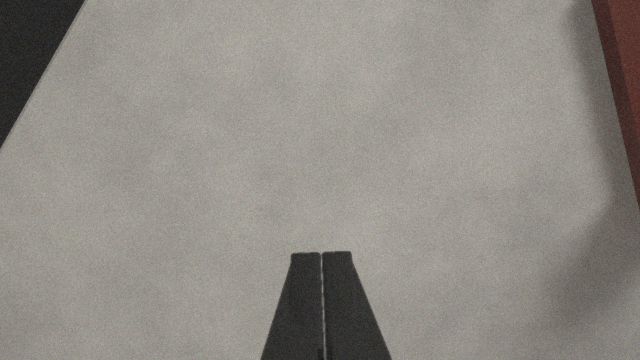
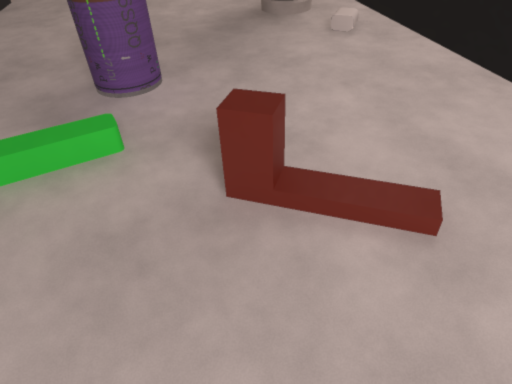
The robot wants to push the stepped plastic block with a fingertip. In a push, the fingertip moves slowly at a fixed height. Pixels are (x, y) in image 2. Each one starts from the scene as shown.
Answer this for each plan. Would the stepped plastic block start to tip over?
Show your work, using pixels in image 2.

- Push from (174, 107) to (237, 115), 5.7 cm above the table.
Center of mass: (291, 167)
The push is 5.7 cm up, and the edge of the base is 9.5 cm past the center of mass.
Tipping takes table friction over about 1.7, and most tables have less.
Answer: No

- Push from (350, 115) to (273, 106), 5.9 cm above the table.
Center of mass: (291, 167)
The push is 5.9 cm up, and the edge of the base is 4.3 cm past the center of mass.
Tipping takes table friction over about 0.7, and most tables have less.
Answer: No

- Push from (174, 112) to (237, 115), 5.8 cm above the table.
Center of mass: (291, 167)
The push is 5.8 cm up, and the edge of the base is 7.5 cm past the center of mass.
Tipping takes table friction over about 1.3, and most tables have less.
Answer: No
